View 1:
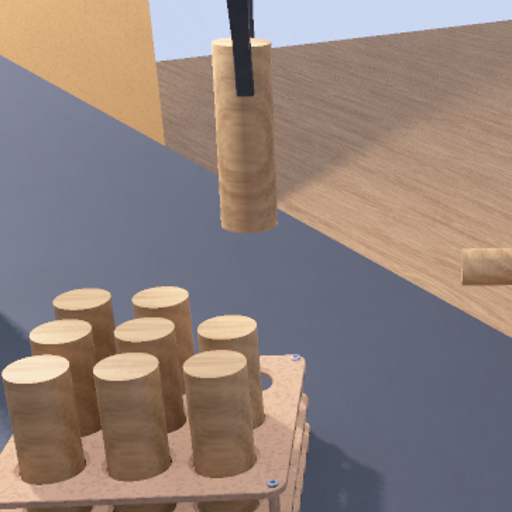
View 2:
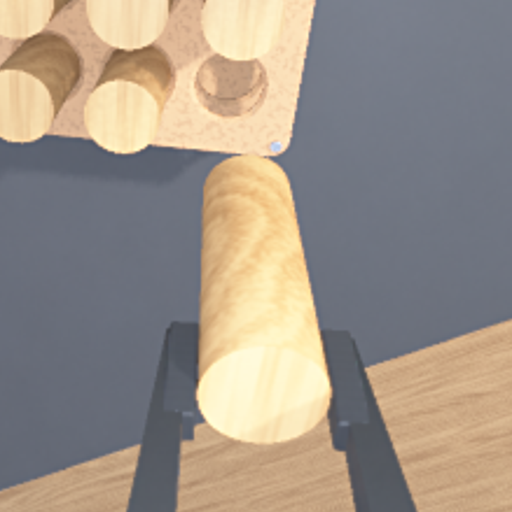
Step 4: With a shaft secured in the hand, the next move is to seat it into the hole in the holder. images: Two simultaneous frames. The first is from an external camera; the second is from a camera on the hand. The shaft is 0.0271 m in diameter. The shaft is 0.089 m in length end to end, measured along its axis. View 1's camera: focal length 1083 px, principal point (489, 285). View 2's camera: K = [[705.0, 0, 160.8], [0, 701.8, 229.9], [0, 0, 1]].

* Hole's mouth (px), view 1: (245, 380)
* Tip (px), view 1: (249, 224)
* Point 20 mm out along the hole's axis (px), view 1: (242, 345)
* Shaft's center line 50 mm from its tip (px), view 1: (245, 124)
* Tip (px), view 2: (246, 193)
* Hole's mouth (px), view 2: (228, 86)
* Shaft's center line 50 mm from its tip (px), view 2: (254, 287)
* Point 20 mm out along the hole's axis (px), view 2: (228, 102)
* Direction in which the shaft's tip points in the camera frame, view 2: [0.06, -0.52, 0.85]
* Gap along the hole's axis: 83.0 mm
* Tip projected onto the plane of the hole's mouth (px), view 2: (241, 106)
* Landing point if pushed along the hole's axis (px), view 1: (261, 374)

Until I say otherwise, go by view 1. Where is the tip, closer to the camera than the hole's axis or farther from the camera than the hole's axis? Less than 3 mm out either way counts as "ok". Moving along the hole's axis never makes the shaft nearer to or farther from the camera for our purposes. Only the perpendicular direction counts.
Farther

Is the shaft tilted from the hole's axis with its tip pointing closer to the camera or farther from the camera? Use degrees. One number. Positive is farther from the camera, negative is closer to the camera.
-0.9

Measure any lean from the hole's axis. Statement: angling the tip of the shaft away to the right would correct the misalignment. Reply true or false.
true

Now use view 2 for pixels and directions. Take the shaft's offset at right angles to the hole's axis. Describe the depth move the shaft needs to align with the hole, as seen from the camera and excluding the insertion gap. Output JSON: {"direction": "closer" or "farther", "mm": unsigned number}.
{"direction": "closer", "mm": 8.7}
